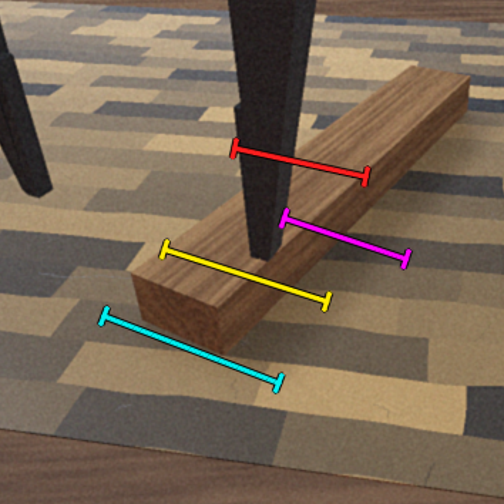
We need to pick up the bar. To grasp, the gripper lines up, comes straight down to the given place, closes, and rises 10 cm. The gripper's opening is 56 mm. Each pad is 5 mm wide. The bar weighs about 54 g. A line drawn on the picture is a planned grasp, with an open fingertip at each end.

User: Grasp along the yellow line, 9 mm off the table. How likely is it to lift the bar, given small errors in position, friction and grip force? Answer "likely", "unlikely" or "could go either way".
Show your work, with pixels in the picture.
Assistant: Open fingertips: (164, 249) and (326, 301)
Way in: clear.
The fingers overlap it by 8 mm from their tips.
Width at the pads: 28 mm
Once gripped, the pads press on it head-on.
Weight: about 54 g
Center of mass: (344, 170), 68 mm horizontally from the middle of where it's gripped
The pads can hold that.
Answer: likely
